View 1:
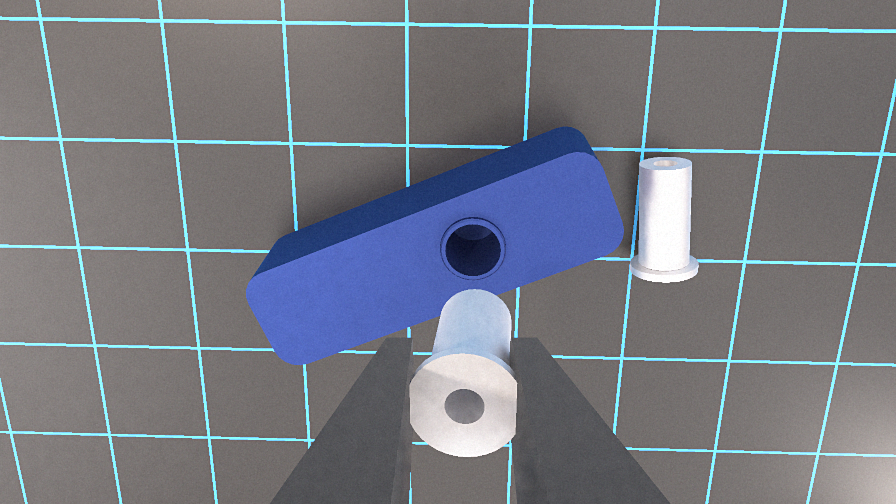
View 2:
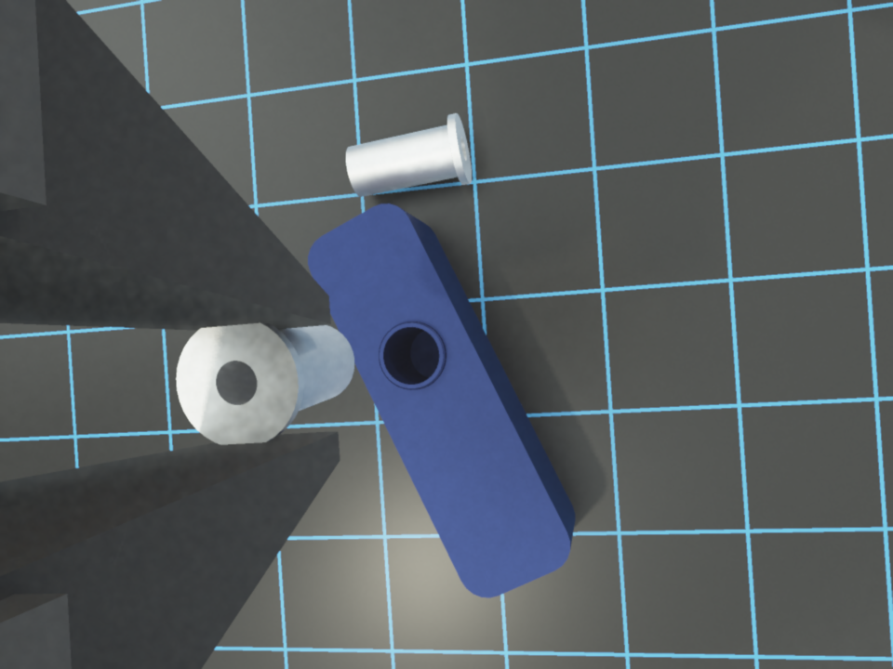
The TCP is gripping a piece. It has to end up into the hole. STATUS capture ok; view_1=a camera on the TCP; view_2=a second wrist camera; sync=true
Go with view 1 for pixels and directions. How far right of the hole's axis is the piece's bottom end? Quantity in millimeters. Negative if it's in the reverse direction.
1

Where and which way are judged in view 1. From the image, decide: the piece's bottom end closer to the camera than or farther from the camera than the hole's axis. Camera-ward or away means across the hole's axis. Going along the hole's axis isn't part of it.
closer

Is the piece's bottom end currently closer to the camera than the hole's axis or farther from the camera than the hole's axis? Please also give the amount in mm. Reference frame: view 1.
closer, 4 mm

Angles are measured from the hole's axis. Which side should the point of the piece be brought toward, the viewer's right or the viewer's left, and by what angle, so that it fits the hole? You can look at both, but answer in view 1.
The viewer's left, 3°

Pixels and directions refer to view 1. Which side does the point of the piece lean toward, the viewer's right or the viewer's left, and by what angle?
The viewer's right, 3°

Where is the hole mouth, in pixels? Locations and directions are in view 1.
(473, 250)

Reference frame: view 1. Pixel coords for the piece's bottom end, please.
(475, 322)

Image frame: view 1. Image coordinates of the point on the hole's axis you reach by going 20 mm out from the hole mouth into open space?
(473, 282)

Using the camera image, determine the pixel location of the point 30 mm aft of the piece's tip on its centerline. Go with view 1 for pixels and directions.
(464, 406)

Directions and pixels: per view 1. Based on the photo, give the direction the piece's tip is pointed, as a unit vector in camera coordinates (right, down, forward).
[0.09, -0.35, 0.93]

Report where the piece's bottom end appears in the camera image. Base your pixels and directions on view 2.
(318, 362)

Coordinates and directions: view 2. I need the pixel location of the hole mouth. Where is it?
(411, 355)

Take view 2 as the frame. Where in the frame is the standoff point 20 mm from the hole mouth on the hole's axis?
(387, 358)

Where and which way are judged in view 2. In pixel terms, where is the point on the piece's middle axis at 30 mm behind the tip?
(236, 382)

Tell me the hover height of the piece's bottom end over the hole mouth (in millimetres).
49 mm

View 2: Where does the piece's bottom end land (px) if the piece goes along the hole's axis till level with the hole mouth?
(393, 355)

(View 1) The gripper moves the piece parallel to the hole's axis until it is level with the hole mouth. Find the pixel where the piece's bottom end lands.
(475, 234)

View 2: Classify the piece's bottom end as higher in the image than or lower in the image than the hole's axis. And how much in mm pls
higher, 1 mm

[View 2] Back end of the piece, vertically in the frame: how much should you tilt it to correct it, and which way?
3°, up

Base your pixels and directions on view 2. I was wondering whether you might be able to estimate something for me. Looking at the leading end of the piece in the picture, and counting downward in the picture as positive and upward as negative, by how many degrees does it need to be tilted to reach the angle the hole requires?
+3°
